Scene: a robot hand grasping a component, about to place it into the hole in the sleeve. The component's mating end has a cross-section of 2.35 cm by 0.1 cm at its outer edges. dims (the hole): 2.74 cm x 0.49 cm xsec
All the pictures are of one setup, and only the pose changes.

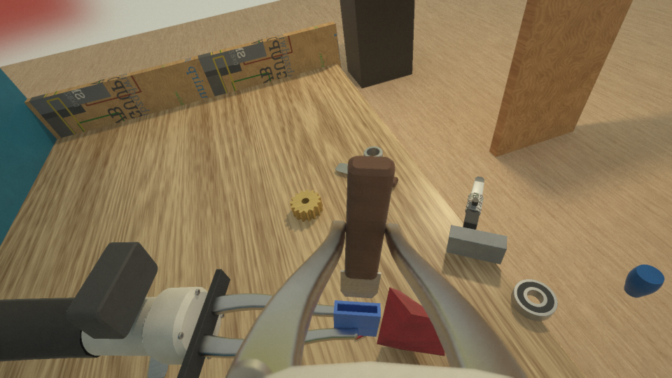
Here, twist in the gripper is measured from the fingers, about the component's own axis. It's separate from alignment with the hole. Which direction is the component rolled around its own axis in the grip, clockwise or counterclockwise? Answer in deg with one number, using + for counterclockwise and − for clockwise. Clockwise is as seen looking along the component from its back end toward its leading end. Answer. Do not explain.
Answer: 0
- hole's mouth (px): [357, 308]
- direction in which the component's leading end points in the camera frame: [0.00, 0.70, 0.72]

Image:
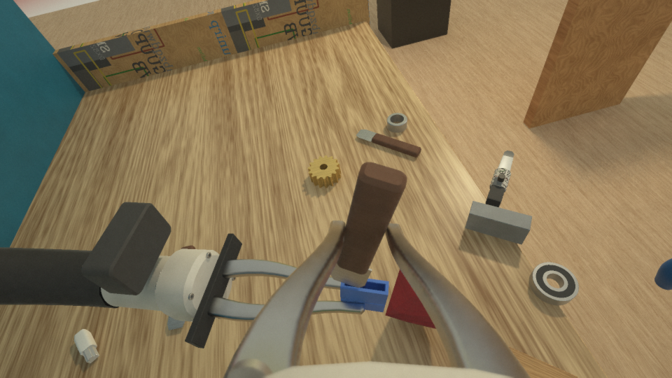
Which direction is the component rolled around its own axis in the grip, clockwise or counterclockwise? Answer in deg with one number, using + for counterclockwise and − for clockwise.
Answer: -13
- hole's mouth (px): [364, 284]
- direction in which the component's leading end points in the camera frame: [-0.10, 0.60, 0.80]

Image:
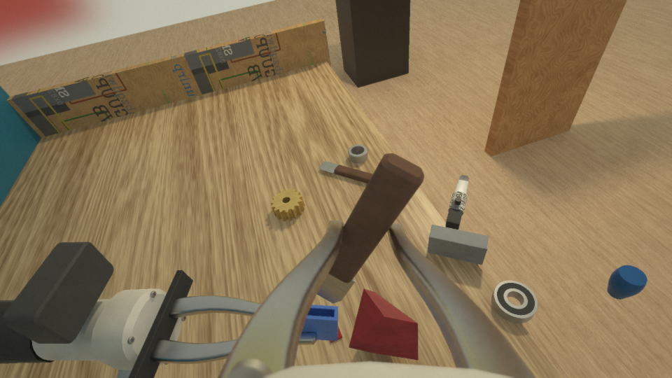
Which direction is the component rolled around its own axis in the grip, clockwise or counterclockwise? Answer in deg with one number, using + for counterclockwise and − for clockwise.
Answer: -18
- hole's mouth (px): [313, 311]
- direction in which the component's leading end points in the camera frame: [-0.32, 0.68, 0.66]

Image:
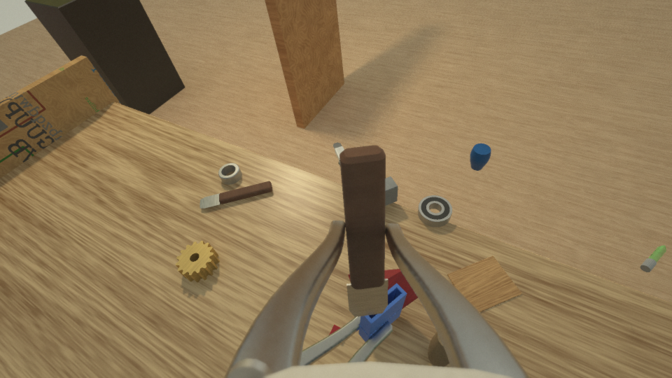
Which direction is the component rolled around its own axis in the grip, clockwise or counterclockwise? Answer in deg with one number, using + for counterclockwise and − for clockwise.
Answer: 10
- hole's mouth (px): [384, 302]
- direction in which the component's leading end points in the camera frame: [0.08, 0.81, 0.59]

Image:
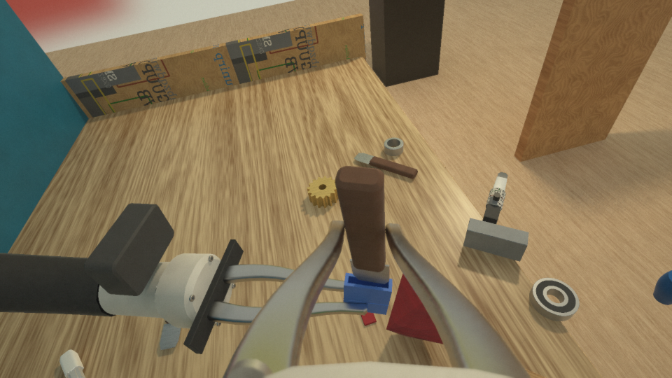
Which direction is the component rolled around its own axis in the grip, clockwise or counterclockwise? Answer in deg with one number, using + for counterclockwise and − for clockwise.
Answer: -8
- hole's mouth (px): [368, 282]
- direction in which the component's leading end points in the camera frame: [0.13, 0.58, 0.80]

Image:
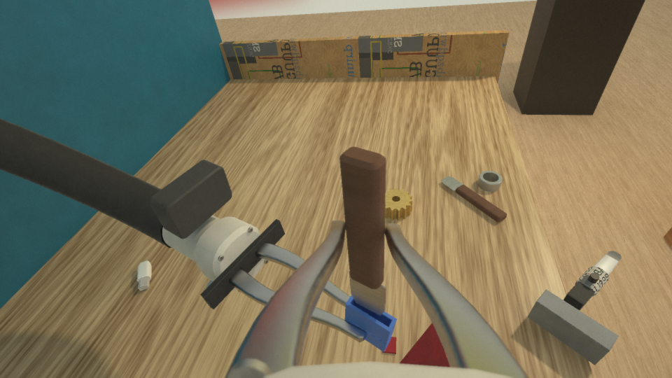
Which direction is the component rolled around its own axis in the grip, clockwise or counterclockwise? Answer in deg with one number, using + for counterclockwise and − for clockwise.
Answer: -29
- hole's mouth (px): [370, 311]
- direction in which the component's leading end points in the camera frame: [0.08, 0.77, 0.63]

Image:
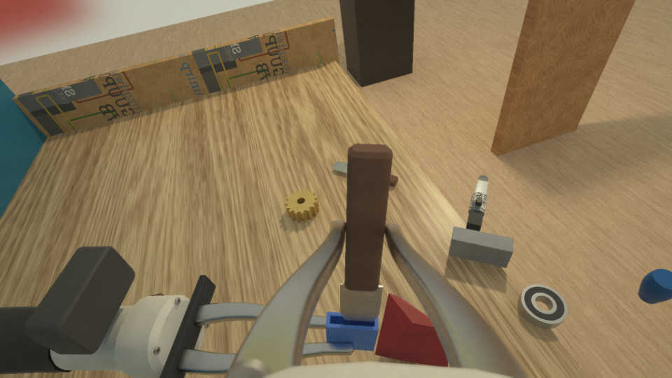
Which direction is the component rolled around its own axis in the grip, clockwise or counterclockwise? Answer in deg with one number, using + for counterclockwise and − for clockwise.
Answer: 0
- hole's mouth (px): [352, 320]
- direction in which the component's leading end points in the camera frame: [0.00, 0.84, 0.54]

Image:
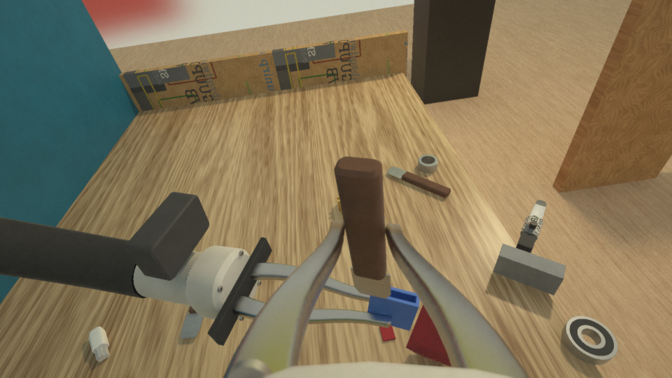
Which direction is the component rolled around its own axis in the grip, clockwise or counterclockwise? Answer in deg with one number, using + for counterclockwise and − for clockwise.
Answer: -13
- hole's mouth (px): [395, 294]
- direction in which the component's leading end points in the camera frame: [0.13, 0.68, 0.72]
